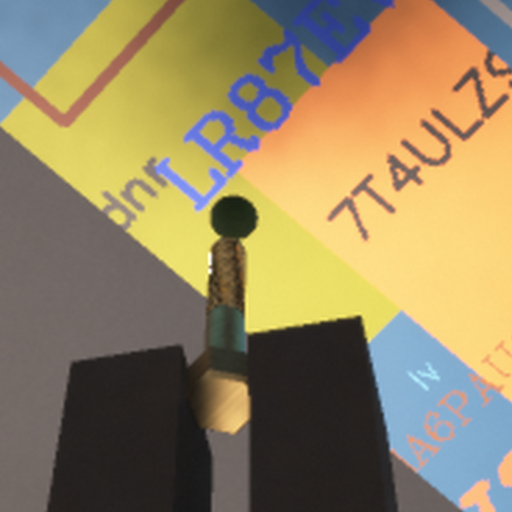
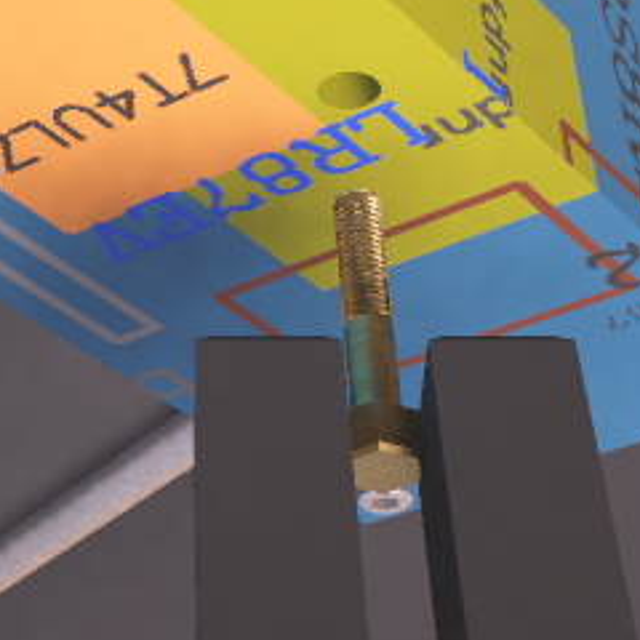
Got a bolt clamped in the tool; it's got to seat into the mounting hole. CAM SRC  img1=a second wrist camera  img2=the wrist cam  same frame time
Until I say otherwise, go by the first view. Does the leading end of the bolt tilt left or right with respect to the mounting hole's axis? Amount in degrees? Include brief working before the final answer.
Leading end at [227, 252]
10 mm back along its center line: [225, 330]
If it were straight, that would be at [222, 319]
The difference has a component of 3.3 px right
At about 13.71 px/mm, that's 3.3 / 13.71 = 0.2 mm
Its rear end leans asin(0.2 / 10) = 1° that way, so its leading end points left
So: Left, 1°

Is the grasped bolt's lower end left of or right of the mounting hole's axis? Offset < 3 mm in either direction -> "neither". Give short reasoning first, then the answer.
Leading end at [227, 252], mounting hole at [233, 218]
Gap along the axis ≈ 7.7 mm
Pushed straight in, it lands at [231, 208]
Its miss has a component of 3.1 px left
Scale that way ≈ 11.69 px/mm
Offset = 3.1 / 11.69 = 0.3 mm
So: neither

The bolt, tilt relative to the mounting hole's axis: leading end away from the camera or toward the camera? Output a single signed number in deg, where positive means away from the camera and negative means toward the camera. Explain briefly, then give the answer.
If it were straight, the bolt would be seen about 28° from end-on
It's seen about 33° from end-on
Its rear end leans 33 - 28 = 5° away from the camera, so its leading end points toward the camera
So: -5
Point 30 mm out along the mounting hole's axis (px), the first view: [217, 435]
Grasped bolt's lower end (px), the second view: [356, 202]
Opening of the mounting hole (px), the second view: [348, 90]
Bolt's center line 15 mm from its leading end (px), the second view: [377, 422]
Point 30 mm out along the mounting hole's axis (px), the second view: [387, 558]
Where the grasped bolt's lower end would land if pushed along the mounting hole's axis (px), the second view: [348, 98]
